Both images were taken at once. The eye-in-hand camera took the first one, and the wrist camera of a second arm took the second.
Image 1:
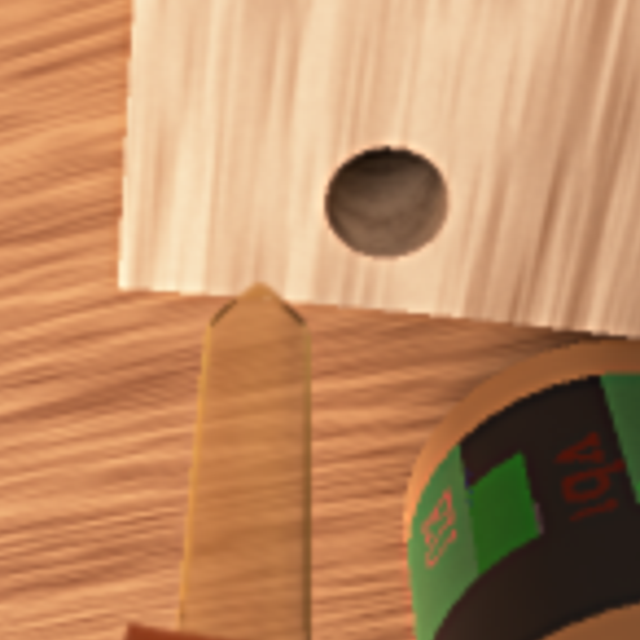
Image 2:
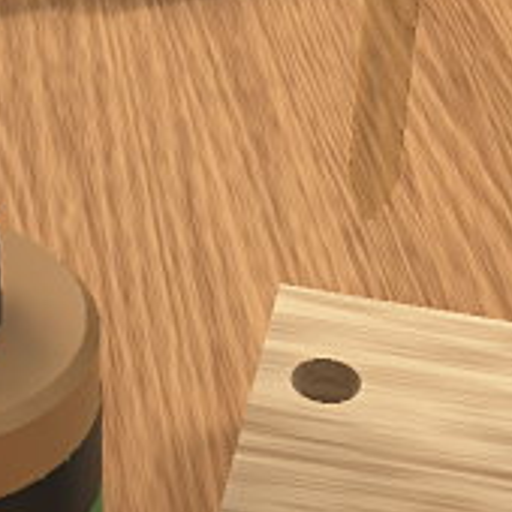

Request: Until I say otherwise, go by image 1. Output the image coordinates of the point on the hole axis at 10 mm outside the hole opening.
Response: [393, 251]
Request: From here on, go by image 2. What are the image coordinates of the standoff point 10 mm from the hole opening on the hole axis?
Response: [331, 334]
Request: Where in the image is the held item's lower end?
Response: [368, 216]
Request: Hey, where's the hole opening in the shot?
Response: [326, 380]
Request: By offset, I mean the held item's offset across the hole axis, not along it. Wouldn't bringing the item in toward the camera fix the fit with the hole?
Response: Yes
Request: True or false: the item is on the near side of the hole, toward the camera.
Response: False
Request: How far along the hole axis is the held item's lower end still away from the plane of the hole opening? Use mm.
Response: 26.0 mm
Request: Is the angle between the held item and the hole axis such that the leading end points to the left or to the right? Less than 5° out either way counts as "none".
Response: none
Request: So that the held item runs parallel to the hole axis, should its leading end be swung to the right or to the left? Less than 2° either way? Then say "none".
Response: none
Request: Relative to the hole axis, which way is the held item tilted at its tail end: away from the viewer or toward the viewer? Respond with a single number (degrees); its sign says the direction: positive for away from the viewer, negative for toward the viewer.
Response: 1
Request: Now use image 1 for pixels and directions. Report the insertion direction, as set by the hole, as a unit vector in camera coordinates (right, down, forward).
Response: [0.00, -0.69, 0.73]
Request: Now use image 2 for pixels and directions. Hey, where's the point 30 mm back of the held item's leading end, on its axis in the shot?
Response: [386, 49]
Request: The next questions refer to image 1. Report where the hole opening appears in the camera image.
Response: [387, 203]
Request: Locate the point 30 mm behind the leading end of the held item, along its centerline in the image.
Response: [249, 521]
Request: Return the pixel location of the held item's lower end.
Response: [259, 293]
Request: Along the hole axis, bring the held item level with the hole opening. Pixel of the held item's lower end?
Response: [262, 161]
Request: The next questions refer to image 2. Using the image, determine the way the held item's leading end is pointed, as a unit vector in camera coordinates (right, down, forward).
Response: [-0.11, 0.69, 0.72]
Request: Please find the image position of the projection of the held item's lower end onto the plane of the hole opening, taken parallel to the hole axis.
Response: [353, 340]
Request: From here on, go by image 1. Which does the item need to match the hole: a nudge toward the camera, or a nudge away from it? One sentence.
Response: It needs a nudge away from the camera.
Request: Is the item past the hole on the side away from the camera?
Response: No
